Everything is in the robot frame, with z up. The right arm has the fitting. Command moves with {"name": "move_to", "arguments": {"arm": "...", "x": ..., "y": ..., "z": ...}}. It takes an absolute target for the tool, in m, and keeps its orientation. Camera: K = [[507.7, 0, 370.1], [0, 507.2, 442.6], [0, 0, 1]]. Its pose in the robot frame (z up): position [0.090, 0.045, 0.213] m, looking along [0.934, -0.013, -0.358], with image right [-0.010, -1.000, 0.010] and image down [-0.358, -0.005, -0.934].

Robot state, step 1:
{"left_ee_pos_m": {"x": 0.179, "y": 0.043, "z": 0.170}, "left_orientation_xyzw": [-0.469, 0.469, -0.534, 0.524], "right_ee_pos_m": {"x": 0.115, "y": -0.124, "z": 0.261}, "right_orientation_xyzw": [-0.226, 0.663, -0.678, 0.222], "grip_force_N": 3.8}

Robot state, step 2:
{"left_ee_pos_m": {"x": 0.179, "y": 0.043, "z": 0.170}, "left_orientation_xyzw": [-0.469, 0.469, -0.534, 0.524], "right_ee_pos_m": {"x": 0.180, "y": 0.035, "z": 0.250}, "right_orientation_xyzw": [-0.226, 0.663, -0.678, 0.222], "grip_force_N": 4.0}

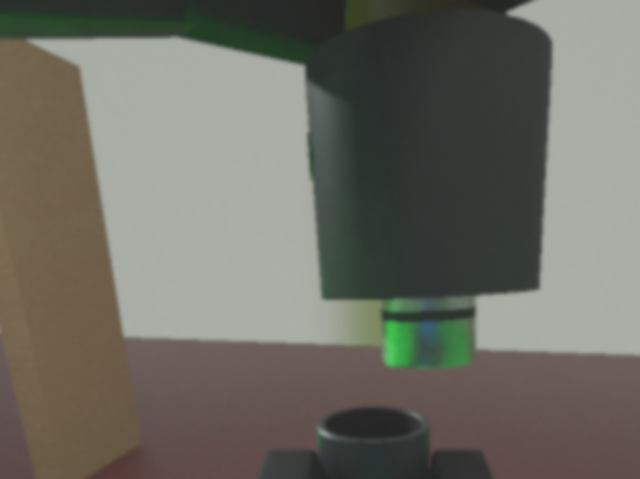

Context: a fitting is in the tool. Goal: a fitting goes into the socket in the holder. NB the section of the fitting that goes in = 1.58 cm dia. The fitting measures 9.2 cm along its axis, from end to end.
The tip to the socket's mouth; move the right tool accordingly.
{"name": "move_to", "arguments": {"arm": "right", "x": 0.183, "y": 0.044, "z": 0.238}}

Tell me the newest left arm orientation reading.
[-0.469, 0.469, -0.534, 0.524]
